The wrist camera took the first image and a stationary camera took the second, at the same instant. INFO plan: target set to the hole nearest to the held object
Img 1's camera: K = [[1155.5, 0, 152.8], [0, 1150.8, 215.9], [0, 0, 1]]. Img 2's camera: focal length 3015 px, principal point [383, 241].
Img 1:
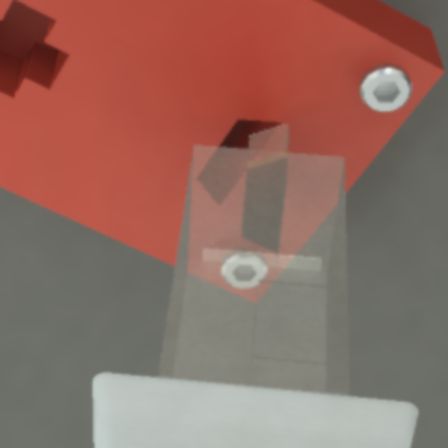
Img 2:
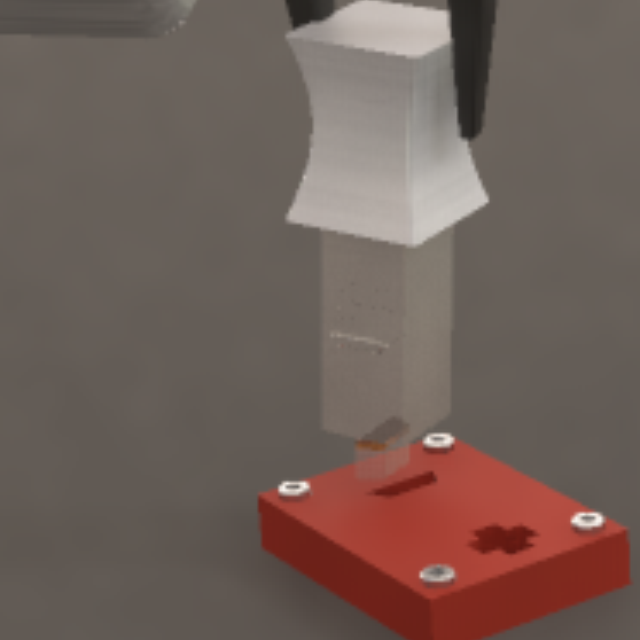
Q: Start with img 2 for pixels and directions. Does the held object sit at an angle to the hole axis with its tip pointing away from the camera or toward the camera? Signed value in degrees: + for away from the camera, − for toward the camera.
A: 0
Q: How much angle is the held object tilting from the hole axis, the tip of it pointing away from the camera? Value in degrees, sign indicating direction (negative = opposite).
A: 0
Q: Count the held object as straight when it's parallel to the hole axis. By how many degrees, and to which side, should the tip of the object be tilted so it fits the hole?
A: 4° to the right
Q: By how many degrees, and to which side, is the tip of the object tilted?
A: 4° to the left
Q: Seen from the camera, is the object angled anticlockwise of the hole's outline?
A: Yes
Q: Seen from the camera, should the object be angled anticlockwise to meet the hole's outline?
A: No
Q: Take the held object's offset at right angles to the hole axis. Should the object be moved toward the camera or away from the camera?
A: toward the camera
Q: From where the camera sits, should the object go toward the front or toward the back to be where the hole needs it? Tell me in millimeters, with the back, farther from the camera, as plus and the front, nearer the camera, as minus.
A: -1.6 mm
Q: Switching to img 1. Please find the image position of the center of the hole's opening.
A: [233, 157]
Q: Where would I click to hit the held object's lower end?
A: [265, 168]
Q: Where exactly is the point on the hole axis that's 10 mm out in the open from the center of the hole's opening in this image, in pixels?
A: [233, 199]
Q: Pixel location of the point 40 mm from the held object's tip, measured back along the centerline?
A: [250, 383]
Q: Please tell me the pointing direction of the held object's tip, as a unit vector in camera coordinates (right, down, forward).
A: [0.12, -0.62, 0.78]
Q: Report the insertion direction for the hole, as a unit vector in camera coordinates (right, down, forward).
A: [0.05, -0.59, 0.80]
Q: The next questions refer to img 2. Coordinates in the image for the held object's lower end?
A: [385, 468]
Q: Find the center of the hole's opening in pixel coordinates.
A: [406, 485]
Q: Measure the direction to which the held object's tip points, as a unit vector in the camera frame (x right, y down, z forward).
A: [-0.01, 0.94, 0.34]
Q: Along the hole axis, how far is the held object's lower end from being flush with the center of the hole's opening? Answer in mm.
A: 3.4 mm
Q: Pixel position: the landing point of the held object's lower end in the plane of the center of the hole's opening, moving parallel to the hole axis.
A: [386, 483]
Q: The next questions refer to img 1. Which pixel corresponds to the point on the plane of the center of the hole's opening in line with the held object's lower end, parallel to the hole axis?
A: [264, 154]
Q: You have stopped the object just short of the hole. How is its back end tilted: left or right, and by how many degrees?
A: Left, 4°
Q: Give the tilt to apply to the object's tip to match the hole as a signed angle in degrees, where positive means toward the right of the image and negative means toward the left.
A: -4°
